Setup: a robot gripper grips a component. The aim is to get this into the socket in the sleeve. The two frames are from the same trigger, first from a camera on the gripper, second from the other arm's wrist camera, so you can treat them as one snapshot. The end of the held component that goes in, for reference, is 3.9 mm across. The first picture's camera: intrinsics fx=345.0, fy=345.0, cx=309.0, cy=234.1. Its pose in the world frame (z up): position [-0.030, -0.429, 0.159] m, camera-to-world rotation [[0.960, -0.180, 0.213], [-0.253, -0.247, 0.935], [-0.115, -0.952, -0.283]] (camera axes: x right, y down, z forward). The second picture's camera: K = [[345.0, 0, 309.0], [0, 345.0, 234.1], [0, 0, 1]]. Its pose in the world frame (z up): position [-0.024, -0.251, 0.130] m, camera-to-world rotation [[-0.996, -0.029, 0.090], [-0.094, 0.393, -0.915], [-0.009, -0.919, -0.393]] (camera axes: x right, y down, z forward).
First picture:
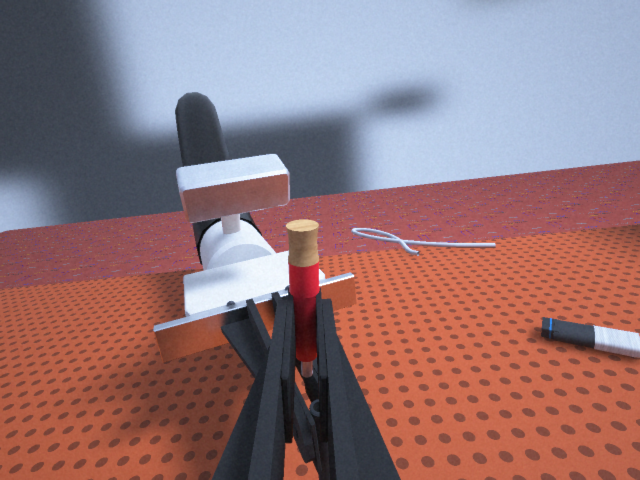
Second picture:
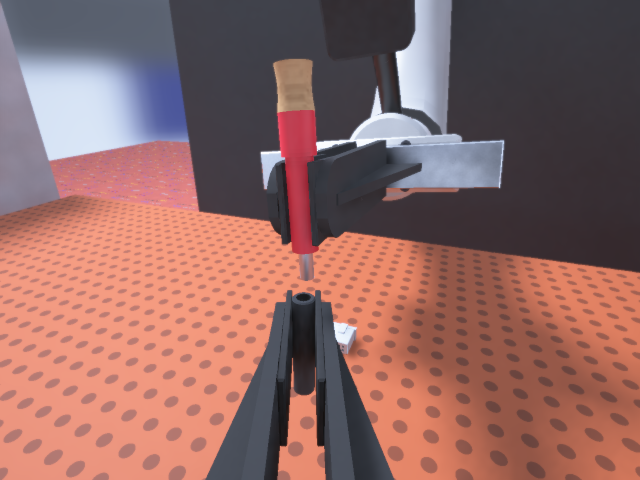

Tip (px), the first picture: x=307, y=373
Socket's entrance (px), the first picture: x=319, y=406
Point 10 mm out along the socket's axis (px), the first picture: x=316, y=382
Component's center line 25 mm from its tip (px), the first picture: x=305, y=311
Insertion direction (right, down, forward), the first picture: [0.11, 0.94, 0.33]
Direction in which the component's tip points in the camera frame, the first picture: [0.02, 0.92, 0.38]
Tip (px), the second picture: x=307, y=278
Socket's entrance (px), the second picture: x=303, y=297
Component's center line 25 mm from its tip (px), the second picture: x=301, y=186
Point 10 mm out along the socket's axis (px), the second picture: x=303, y=266
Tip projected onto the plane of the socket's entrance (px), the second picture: x=307, y=308
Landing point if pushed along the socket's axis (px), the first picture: x=310, y=395

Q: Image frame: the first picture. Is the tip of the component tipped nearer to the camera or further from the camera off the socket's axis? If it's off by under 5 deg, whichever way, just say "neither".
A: neither

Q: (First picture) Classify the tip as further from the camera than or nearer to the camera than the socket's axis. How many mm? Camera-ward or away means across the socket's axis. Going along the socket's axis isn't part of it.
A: 5 mm further
